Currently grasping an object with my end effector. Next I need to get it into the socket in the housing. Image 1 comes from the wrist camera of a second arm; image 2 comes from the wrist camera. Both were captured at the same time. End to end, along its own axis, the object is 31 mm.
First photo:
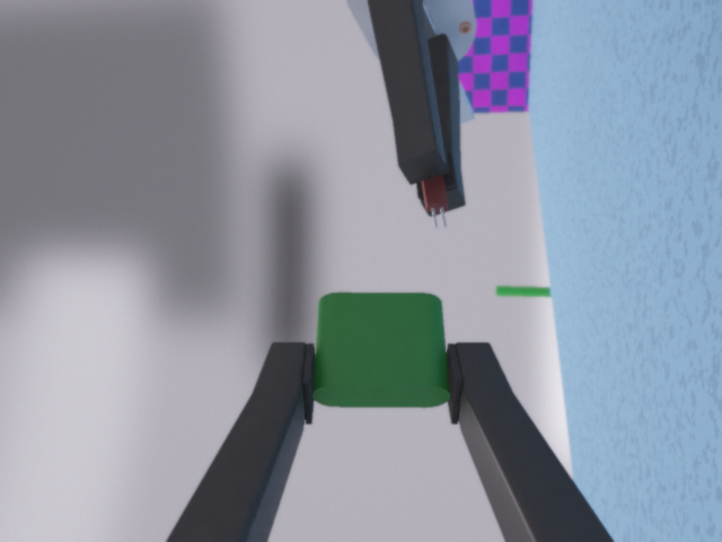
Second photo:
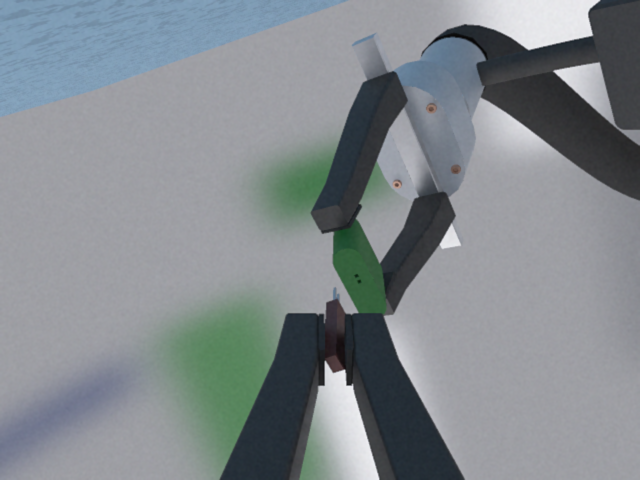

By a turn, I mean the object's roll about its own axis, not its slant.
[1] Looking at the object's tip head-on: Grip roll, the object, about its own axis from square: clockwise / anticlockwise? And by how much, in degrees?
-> Clockwise, 25°

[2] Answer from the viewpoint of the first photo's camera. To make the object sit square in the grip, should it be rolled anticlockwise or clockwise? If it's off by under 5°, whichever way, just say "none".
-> Anticlockwise

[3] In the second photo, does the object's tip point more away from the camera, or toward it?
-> Away

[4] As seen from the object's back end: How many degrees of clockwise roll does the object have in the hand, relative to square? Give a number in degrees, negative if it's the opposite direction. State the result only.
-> -25

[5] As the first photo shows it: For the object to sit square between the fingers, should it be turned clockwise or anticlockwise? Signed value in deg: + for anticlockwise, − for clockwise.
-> +25
